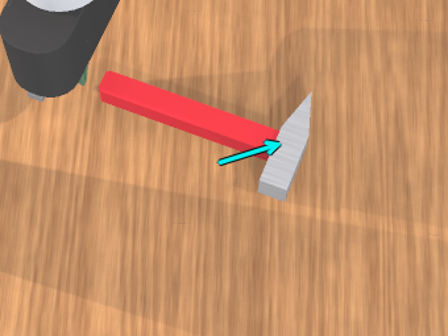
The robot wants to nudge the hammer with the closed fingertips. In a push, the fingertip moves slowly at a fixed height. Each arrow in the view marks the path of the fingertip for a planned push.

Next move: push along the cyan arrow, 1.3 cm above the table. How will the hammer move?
It slides, and turns clockwise by about 15° (seen from above).
